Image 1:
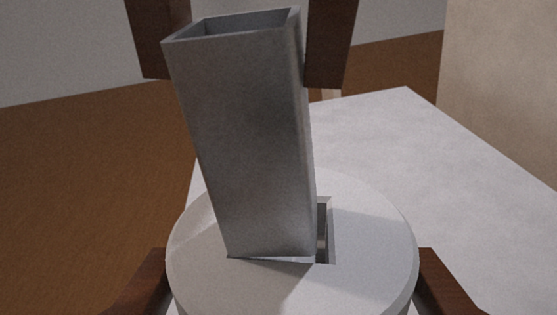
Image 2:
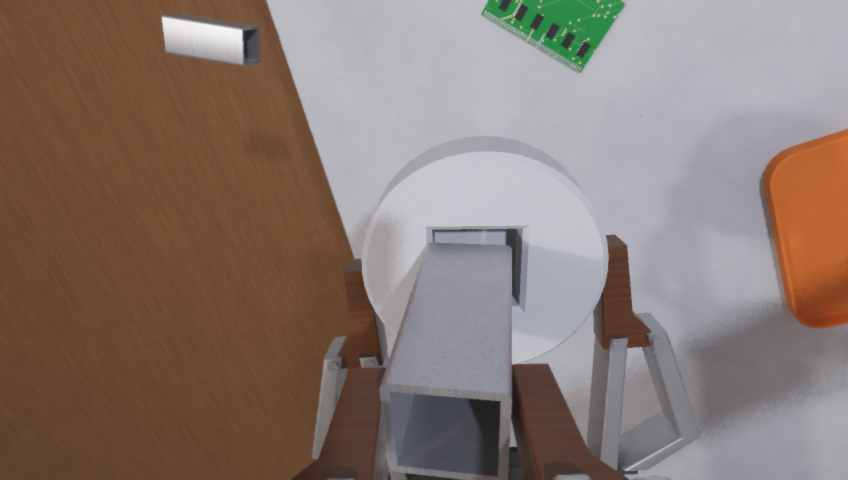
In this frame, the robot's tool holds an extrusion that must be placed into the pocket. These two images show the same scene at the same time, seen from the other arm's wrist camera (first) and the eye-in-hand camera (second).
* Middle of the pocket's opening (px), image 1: [284, 223]
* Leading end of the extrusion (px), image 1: [275, 223]
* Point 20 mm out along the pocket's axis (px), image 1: [283, 179]
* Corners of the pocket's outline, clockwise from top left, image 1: [250, 196], [327, 199], [329, 259], [233, 254]
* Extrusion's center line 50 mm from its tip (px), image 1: [251, 93]
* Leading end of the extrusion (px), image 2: [468, 280]
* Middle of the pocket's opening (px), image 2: [477, 271]
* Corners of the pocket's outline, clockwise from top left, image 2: [431, 231], [523, 230], [519, 309], [434, 308]
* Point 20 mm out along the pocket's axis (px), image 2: [479, 301]
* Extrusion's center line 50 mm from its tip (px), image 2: [453, 379]
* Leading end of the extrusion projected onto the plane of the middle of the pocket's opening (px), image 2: [468, 277]
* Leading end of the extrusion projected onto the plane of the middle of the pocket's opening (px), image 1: [275, 228]

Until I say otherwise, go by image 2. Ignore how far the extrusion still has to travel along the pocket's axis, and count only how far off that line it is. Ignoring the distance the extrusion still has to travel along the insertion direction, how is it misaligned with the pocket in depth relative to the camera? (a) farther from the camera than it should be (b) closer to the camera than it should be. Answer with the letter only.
a

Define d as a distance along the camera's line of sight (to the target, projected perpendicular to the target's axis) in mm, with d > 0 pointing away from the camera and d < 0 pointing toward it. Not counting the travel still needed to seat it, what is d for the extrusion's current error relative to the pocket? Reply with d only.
2.3

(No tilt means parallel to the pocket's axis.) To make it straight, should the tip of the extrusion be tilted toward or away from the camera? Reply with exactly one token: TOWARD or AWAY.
AWAY

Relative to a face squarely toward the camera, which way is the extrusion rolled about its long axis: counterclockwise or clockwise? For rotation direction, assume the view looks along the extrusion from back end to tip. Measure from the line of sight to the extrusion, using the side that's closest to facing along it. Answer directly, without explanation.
Counterclockwise

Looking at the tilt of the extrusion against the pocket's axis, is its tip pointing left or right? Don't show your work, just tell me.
Right

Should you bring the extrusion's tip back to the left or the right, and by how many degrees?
The left, 6°

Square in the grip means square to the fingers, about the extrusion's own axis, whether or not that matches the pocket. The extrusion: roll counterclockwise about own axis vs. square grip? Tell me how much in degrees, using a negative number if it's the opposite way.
0

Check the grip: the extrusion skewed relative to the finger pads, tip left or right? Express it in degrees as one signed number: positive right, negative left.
9

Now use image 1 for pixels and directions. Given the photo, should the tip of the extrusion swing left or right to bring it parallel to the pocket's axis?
Left

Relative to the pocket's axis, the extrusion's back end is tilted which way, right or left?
Left
